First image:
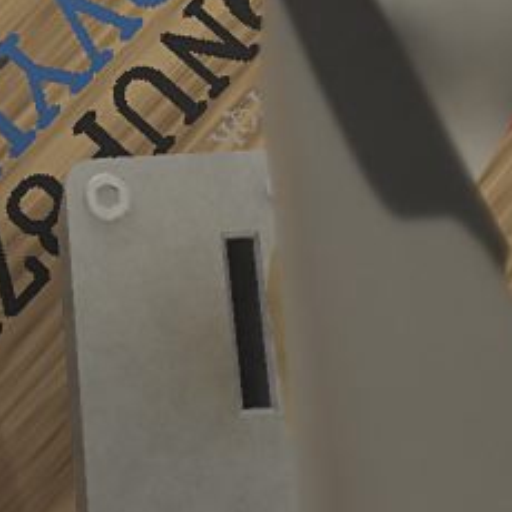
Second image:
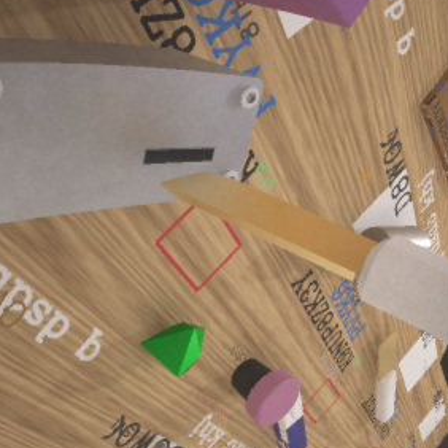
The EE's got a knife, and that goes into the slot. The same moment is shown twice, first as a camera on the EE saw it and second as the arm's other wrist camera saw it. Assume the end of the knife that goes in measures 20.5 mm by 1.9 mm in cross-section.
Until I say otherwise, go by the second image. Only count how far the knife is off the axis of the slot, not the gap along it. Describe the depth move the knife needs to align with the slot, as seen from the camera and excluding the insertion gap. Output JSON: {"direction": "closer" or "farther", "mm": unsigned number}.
{"direction": "farther", "mm": 4.4}

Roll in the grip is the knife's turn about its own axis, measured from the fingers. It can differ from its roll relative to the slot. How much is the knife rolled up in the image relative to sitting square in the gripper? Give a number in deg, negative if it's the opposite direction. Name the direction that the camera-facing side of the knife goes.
-0.1

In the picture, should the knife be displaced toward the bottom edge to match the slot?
No

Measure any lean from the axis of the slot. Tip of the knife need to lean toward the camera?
No

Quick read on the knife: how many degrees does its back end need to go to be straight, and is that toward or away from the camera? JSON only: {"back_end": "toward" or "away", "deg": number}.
{"back_end": "toward", "deg": 15.0}
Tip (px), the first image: (280, 363)
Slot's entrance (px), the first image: (249, 321)
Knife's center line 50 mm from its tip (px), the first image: (360, 191)
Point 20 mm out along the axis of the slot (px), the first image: (275, 310)
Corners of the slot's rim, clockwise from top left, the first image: (226, 237), (253, 235), (272, 407), (244, 409)
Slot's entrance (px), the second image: (182, 156)
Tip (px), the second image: (184, 177)
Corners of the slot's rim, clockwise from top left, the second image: (147, 151), (216, 149), (213, 162), (144, 165)
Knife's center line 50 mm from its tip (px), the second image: (367, 261)
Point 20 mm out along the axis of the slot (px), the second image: (227, 184)
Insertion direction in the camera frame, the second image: [-0.72, -0.50, 0.48]
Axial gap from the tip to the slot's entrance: 10.3 mm
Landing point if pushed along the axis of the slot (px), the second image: (162, 163)
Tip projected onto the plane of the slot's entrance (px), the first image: (266, 366)
